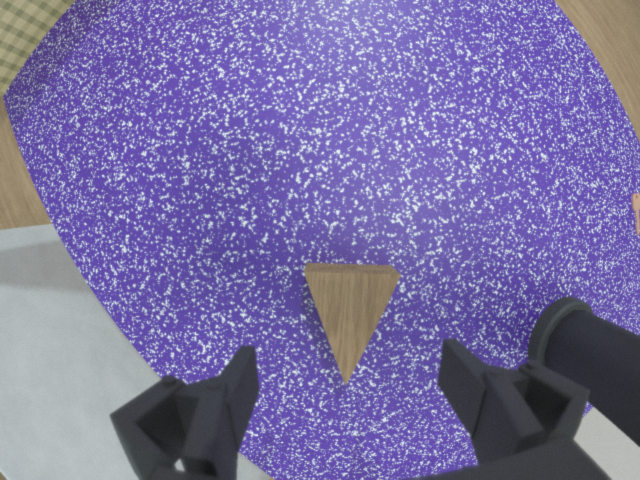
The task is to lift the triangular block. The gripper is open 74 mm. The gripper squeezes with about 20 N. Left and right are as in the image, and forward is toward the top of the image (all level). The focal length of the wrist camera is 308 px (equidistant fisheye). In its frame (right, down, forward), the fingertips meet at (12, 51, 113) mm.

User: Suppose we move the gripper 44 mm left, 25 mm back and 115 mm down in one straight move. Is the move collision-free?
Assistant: No.

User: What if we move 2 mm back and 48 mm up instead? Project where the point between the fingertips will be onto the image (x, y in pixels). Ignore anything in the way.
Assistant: (364, 462)

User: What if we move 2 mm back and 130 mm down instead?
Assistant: (336, 288)
